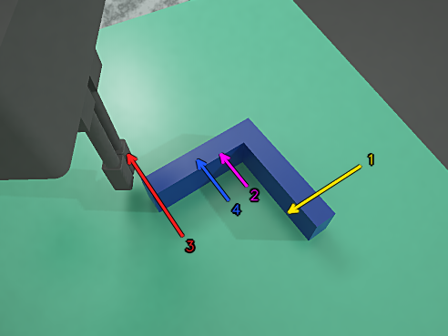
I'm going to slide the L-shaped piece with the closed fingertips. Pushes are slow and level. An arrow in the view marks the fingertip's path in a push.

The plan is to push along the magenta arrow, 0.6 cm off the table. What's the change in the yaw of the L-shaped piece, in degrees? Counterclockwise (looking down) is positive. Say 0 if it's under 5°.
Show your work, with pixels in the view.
The push goes from (246, 185) to (221, 154).
In the view, it goes mostly up.
The center of mass is at (240, 174).
The push's line passes through the center of mass.
Pushing up, through the center of mass, slides it with almost no turn.
Answer: 0
